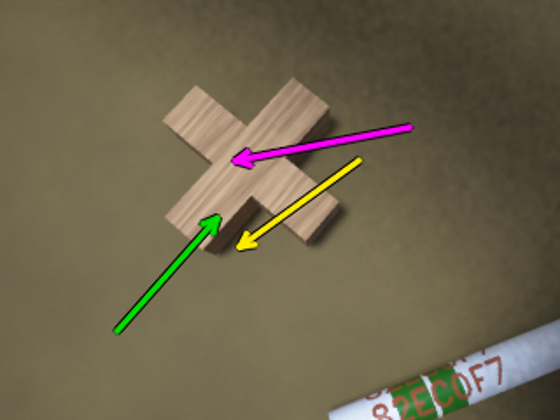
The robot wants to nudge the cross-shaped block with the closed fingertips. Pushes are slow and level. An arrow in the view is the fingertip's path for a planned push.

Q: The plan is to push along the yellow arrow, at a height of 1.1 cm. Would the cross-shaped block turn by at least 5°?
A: Yes.

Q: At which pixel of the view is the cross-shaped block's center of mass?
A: (253, 168)

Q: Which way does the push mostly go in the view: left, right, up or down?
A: left

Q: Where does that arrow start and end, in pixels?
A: From (359, 160) to (239, 247)
